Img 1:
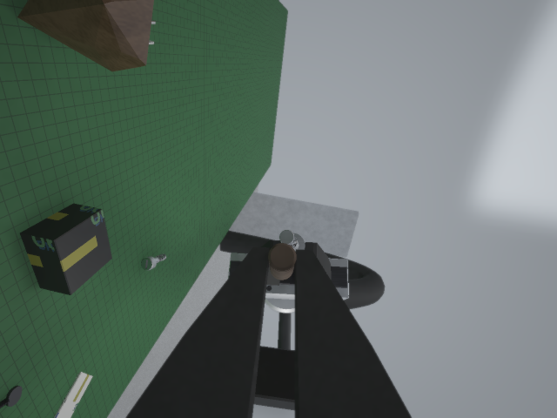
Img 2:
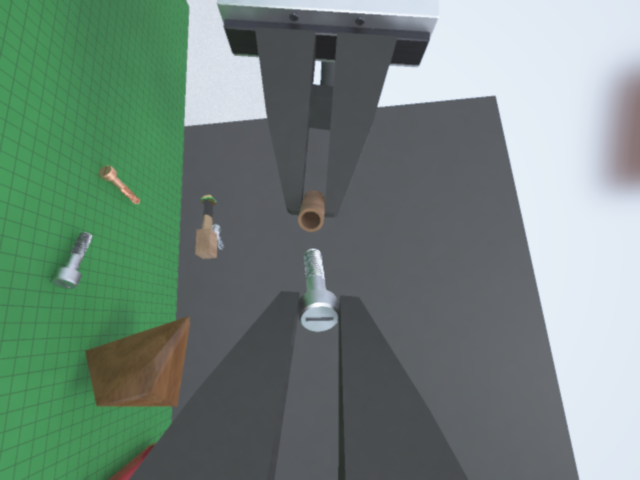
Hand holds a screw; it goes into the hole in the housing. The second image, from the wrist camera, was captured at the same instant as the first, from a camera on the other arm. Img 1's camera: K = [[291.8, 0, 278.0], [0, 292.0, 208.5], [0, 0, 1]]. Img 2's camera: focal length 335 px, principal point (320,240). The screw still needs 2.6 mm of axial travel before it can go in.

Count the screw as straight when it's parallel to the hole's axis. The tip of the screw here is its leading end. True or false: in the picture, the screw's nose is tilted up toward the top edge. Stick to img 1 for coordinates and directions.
False
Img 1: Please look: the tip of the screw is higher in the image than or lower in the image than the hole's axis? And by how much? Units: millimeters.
16.3 mm higher
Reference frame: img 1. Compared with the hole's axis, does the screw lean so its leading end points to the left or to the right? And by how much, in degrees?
8 deg left
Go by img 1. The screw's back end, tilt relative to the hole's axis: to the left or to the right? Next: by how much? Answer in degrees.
8 deg right
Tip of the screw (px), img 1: (286,237)
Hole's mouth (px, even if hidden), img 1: (281,267)
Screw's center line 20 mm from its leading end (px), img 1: (290,242)
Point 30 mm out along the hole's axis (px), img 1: (281,277)
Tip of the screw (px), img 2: (312,255)
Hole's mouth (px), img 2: (310,220)
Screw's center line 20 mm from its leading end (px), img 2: (315,284)
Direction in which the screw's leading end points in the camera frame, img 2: [-0.09, -0.57, 0.82]
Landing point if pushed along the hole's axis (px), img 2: (312,252)
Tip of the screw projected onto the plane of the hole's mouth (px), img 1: (286,235)
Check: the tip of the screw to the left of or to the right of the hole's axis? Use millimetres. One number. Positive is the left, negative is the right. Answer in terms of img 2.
-3.1
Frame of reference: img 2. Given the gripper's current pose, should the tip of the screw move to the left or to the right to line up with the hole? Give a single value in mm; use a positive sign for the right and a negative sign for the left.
-3.1
